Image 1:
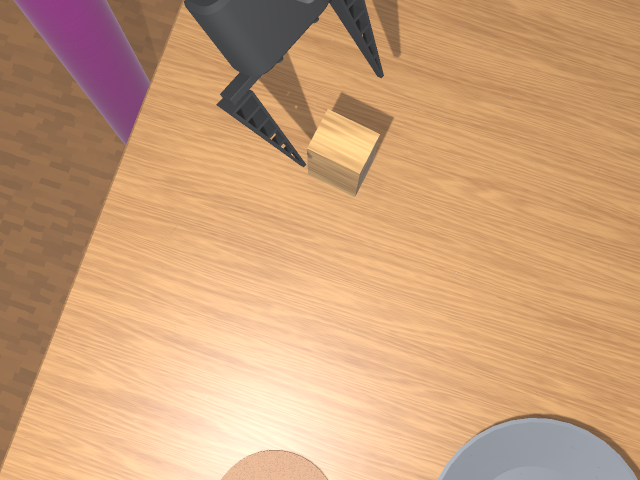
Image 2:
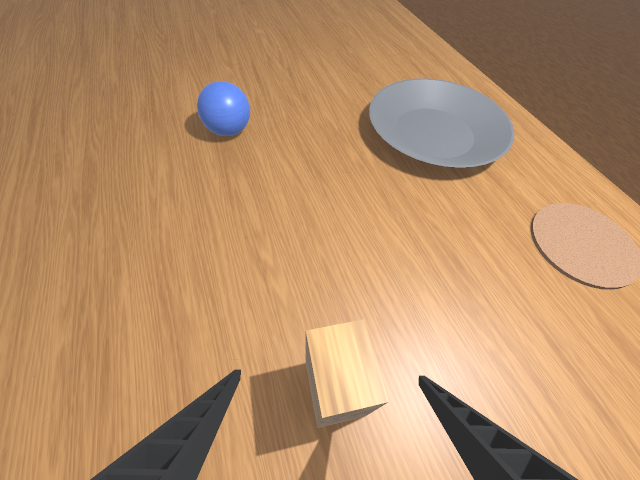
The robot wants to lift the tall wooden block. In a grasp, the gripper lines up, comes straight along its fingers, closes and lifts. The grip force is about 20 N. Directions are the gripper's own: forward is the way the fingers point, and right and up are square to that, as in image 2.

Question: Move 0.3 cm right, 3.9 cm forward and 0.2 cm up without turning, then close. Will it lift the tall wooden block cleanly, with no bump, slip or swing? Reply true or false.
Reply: true
